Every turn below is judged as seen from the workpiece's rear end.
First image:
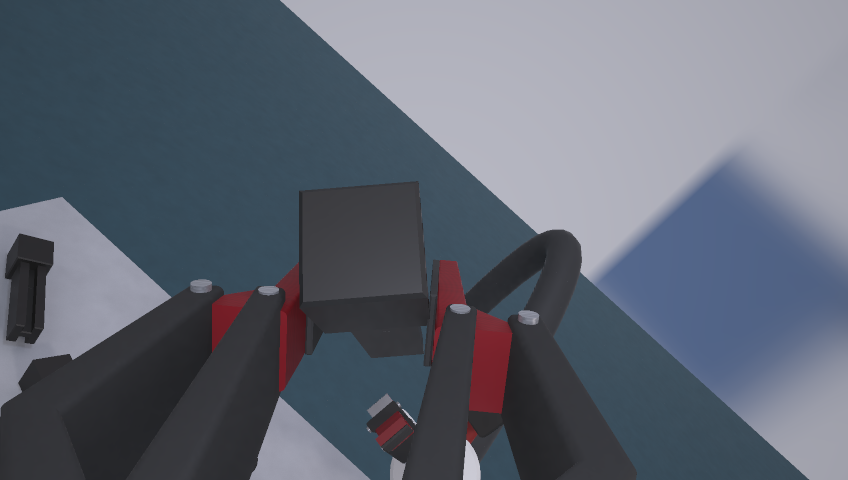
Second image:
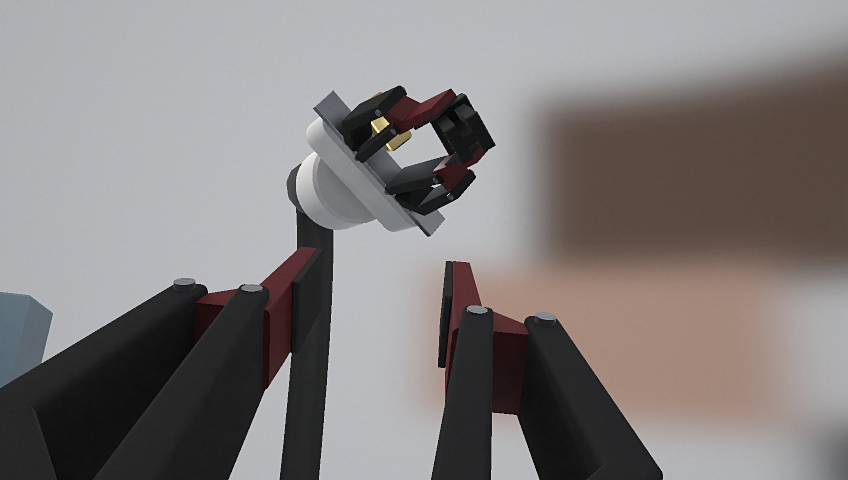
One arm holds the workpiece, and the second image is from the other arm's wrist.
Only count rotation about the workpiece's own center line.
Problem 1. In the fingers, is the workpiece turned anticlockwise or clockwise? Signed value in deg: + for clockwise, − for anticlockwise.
-10
